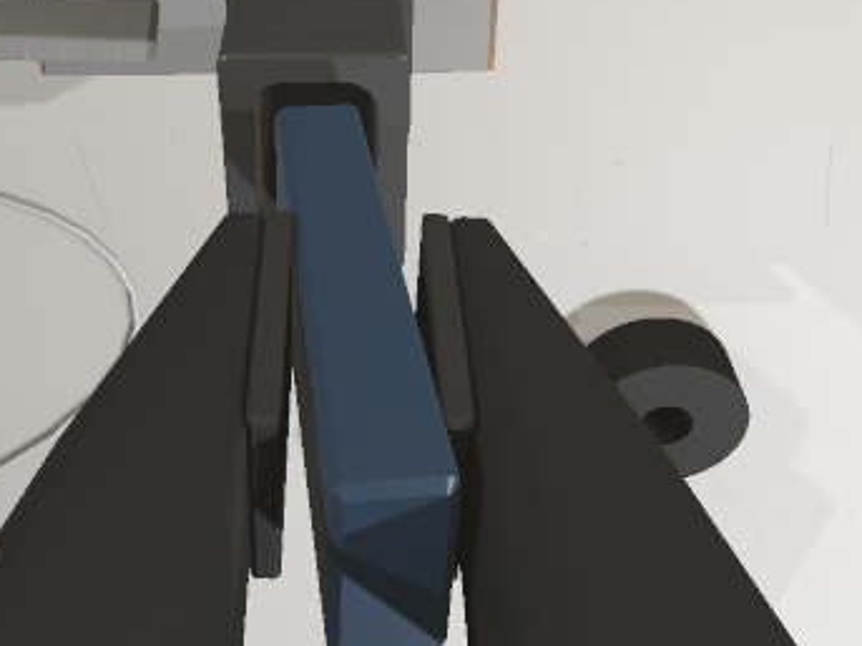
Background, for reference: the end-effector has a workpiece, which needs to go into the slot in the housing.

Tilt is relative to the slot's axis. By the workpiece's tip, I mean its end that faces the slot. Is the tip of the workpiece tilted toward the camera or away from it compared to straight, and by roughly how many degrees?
Away from the camera, 2°

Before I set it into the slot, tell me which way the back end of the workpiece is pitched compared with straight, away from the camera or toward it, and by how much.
Toward the camera by 2°

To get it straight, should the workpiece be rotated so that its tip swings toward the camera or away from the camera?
Toward the camera

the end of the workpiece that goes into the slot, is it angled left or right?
left

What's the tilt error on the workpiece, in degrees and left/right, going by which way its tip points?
7° left

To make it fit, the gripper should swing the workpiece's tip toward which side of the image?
Right

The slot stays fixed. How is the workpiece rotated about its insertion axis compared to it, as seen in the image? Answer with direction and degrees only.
clockwise 2 degrees

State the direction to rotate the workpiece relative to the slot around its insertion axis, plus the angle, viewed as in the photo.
counterclockwise, 2°

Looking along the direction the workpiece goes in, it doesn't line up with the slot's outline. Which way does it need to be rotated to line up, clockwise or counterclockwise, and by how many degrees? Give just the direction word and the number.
counterclockwise 2

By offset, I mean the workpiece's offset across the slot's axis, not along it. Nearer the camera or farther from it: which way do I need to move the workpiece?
Farther from it.

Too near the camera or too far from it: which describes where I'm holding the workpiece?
Too near the camera.

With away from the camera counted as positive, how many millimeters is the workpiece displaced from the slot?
-1.7 mm
